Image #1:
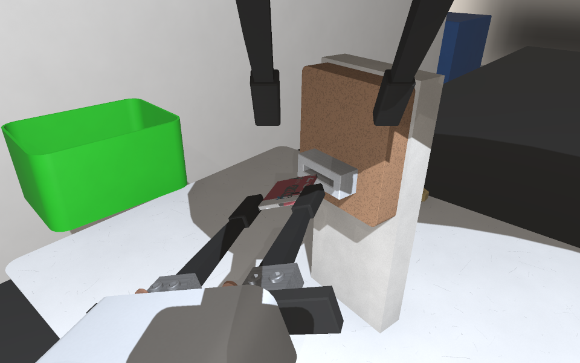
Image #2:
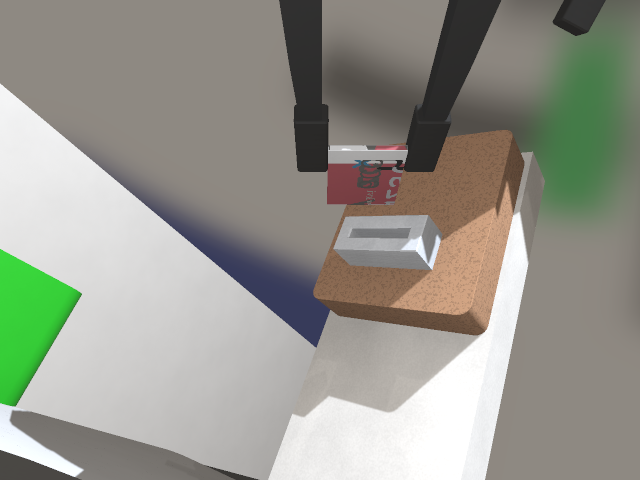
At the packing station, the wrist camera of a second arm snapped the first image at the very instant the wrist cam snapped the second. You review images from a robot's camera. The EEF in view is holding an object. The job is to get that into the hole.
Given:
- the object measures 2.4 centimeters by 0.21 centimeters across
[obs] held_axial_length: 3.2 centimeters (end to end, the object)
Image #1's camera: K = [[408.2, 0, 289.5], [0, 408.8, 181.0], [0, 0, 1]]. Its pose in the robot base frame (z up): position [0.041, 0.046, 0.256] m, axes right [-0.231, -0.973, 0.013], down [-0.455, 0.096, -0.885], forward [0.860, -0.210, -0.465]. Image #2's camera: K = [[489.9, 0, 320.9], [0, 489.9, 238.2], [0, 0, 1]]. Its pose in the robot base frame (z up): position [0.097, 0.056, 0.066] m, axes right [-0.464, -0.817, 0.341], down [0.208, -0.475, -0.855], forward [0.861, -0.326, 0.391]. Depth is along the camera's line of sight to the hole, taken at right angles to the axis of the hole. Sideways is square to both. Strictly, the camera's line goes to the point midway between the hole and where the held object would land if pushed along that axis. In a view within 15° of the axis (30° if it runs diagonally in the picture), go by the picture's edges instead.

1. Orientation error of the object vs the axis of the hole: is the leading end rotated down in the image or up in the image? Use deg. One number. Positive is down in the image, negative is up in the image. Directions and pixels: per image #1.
-17
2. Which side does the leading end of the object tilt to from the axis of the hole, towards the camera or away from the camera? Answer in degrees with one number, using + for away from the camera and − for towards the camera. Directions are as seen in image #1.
+31
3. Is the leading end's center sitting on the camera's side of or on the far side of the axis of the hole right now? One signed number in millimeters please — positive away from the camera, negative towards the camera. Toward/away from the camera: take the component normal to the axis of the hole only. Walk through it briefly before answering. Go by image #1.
Image #1: leading end at (297, 179), hole at (317, 175)
Image #2: leading end at (360, 202), hole at (377, 232)
Let g be the gap along the axis, d the offset away from image #1's camera, and s the offset downward in image #1
s ≈ -2.2 mm
In image #1 it looks 11.2 mm out along the axis: 0.79 g + 0.61 d = 11.2
In image #2 it looks 2.3 mm across the axis (right is positive): -0.96 d - 0.29 s = 2.3
Solving: g = 15.5 mm, d = -1.7 mm
Answer: -1.7
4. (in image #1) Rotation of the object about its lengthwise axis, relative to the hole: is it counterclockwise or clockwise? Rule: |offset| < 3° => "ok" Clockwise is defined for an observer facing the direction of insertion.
counterclockwise
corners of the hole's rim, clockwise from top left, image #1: (303, 165), (333, 181), (332, 187), (303, 171)
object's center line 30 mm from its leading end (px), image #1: (280, 203)
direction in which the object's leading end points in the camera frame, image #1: [0.29, -0.41, 0.86]
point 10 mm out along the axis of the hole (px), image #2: (365, 217)
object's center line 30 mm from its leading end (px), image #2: (367, 151)
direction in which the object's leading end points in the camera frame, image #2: [0.00, 0.45, 0.89]
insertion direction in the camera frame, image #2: [0.54, 0.52, 0.66]
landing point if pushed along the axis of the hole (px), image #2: (380, 225)
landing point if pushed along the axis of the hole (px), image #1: (317, 171)
